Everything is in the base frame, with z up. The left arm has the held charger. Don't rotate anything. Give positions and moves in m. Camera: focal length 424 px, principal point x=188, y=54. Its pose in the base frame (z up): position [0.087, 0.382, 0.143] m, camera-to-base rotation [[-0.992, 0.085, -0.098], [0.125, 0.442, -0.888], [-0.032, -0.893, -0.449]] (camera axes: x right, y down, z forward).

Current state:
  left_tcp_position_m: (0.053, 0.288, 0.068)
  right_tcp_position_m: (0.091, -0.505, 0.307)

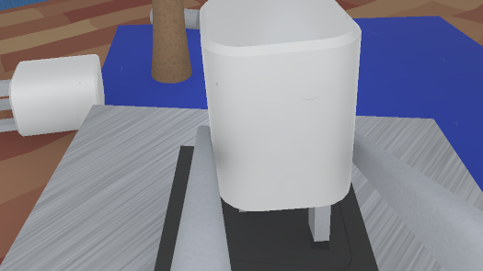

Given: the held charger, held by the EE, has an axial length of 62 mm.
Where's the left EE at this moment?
(0.053, 0.288, 0.068)

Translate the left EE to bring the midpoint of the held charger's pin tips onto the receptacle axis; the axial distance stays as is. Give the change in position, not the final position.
(-0.001, -0.001, 0.000)
